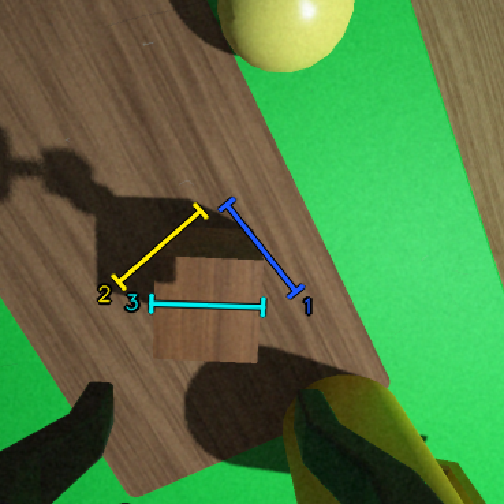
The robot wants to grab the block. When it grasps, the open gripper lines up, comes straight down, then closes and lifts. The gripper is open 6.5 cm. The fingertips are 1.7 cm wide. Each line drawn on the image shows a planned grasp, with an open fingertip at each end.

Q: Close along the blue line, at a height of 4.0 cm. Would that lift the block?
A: No
